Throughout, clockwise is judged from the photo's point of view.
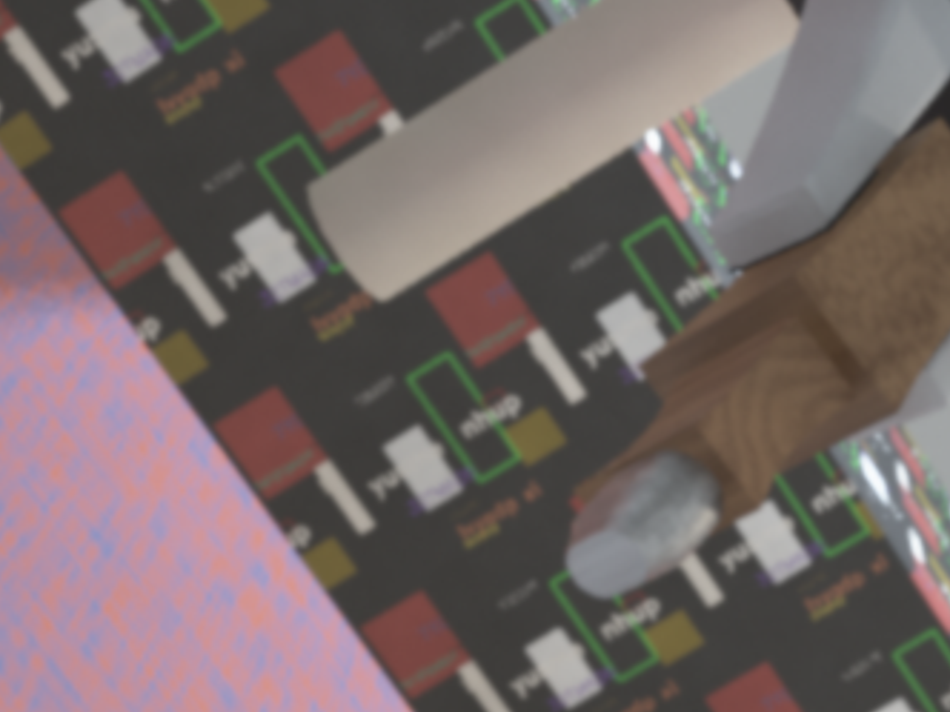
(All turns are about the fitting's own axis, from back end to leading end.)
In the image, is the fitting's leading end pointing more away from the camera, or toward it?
toward
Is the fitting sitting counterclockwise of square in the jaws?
yes
